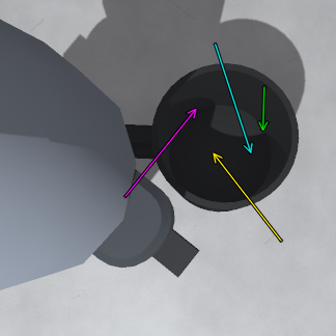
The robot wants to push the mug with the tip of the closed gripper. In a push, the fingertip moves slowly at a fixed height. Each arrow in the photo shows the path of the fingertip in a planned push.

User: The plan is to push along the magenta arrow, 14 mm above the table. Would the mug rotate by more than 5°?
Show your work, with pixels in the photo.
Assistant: The push goes from [125, 196] to [195, 109].
In the photo, it goes mostly up.
The center of mass is at [211, 148]. Projected to the push's height, it's at [211, 153].
The push's line passes left of the center of mass.
Pushing up, left of the center of mass, turns it clockwise.
Answer: Yes.
